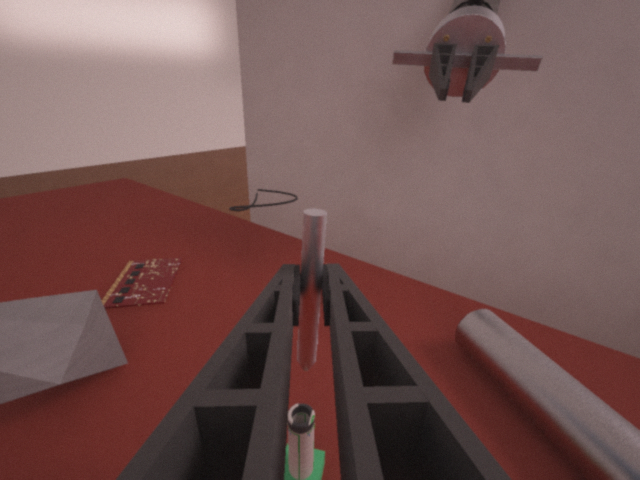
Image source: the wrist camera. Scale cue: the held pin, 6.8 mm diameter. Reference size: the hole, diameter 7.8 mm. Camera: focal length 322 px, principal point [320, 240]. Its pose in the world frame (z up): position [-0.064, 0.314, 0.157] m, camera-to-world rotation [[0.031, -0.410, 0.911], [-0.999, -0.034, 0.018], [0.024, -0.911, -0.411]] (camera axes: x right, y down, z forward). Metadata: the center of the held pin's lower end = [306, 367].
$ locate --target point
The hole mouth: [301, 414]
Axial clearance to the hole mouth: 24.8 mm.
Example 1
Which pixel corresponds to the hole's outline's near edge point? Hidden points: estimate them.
[300, 423]
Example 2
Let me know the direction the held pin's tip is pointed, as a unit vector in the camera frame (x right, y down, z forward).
[-0.06, 0.92, 0.39]
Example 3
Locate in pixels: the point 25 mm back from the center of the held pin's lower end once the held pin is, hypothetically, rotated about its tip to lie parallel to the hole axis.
[306, 310]
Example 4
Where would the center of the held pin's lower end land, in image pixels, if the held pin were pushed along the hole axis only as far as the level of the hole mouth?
[305, 414]
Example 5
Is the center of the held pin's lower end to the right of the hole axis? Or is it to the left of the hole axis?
Right
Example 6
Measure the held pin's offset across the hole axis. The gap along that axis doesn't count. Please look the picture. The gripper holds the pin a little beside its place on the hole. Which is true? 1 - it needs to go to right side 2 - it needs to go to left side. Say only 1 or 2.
2
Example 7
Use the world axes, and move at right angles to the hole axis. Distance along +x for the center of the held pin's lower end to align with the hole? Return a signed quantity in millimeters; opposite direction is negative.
0.2
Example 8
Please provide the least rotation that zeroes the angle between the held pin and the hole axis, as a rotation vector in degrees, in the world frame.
[-2, -1, 0]
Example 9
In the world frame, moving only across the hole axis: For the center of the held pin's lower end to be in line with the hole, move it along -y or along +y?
+y
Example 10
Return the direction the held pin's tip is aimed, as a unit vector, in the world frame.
[-0.02, 0.04, -1.00]
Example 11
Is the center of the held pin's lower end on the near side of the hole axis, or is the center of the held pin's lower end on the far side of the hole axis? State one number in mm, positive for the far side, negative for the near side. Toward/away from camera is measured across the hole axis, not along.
-0.3
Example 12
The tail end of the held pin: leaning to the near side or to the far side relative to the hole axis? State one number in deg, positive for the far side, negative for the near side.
1
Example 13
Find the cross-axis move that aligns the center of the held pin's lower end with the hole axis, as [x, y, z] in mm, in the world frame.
[0.2, 1.8, 0.0]
